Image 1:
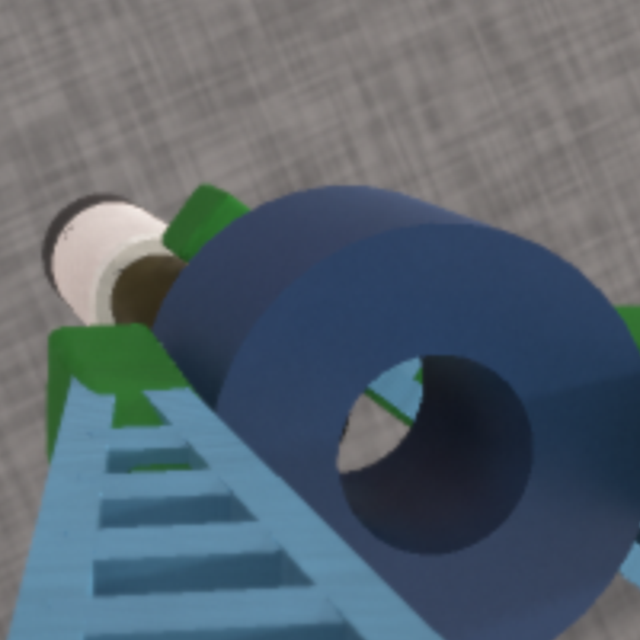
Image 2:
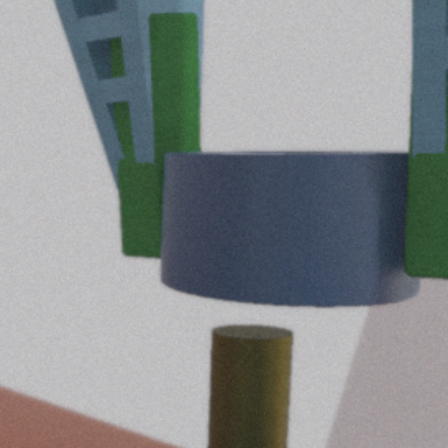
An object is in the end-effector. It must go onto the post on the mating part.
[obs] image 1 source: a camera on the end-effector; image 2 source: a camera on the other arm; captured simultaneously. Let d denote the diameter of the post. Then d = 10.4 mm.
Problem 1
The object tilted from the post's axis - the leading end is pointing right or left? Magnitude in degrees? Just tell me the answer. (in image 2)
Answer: 1° left

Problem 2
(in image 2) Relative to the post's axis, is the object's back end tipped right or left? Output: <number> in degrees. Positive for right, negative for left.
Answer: 1

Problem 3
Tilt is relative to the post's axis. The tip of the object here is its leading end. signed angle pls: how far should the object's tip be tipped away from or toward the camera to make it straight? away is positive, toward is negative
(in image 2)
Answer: -2°

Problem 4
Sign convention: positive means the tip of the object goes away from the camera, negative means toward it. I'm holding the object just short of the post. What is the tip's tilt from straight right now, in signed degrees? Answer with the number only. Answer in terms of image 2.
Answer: 2

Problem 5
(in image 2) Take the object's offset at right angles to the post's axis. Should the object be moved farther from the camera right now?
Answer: No

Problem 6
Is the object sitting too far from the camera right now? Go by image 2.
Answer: Yes

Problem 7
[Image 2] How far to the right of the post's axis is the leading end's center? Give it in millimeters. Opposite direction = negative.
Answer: 3.6

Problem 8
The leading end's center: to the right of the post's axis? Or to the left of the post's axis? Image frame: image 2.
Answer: Right
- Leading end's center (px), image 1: [338, 386]
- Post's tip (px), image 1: [288, 413]
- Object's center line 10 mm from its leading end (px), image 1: [392, 424]
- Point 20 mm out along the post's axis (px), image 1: [381, 493]
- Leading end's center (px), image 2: [282, 284]
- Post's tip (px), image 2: [251, 331]
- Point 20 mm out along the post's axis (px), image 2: [258, 177]
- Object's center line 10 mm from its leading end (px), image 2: [288, 208]
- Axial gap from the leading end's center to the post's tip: 6.0 mm
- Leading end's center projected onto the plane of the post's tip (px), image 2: [280, 329]
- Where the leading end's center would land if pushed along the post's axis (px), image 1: [312, 366]

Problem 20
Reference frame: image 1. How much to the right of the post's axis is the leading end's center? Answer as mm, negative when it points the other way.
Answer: 2.0
